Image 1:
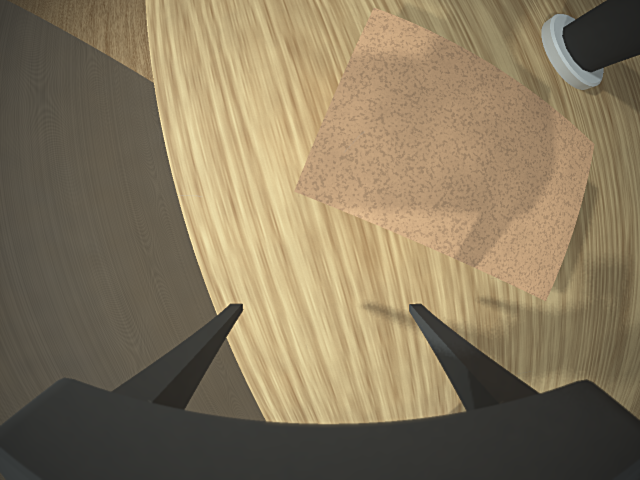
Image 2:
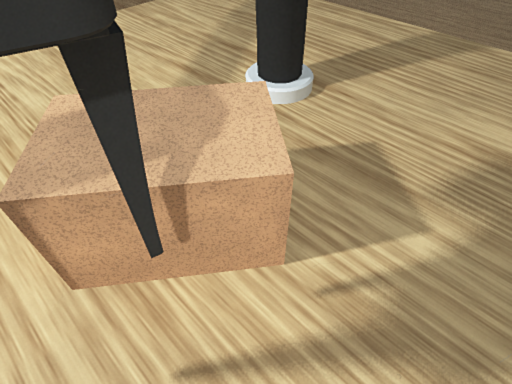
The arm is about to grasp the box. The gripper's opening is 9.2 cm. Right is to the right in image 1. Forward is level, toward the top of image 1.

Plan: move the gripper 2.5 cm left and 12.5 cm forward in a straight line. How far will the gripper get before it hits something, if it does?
About 3.6 cm
